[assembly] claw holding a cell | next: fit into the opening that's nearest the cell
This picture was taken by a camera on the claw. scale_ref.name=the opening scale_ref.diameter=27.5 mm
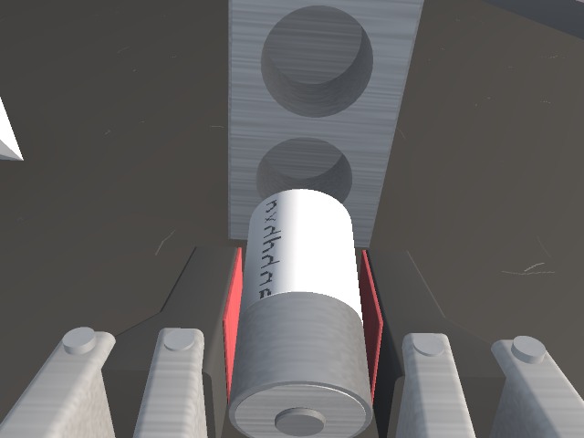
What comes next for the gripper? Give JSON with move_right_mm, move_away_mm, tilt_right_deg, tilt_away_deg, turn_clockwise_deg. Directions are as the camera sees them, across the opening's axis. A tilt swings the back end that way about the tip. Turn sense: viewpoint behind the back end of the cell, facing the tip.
{"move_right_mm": 1.3, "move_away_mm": -2.3, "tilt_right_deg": 1, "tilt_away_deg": -6, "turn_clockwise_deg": 0}

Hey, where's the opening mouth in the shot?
(304, 181)

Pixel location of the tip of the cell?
(300, 227)

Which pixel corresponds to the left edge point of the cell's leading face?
(249, 228)

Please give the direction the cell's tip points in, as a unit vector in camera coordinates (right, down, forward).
[0.01, -0.67, 0.74]

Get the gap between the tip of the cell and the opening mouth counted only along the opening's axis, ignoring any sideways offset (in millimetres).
19.0 mm

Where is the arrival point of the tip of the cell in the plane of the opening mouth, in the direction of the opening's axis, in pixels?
(299, 187)
